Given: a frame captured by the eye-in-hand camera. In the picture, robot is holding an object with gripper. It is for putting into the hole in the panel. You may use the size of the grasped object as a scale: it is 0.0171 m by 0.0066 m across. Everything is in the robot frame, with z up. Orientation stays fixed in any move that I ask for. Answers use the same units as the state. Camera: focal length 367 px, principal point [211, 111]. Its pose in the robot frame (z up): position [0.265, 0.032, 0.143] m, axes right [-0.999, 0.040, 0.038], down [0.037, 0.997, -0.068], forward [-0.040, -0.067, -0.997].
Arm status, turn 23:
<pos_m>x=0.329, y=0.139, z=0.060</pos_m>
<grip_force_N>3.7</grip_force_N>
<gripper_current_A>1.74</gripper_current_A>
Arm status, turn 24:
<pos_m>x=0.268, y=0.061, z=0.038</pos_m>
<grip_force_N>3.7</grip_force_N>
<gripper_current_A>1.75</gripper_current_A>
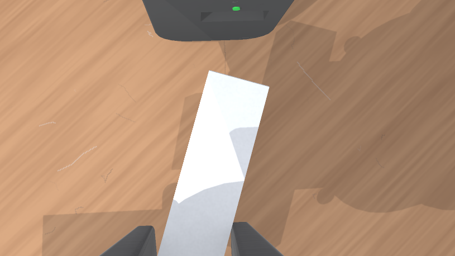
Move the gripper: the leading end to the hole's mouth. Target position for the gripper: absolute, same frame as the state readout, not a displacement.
x=0.268, y=0.042, z=0.037
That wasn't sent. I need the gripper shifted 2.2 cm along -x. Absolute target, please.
x=0.246, y=0.061, z=0.038
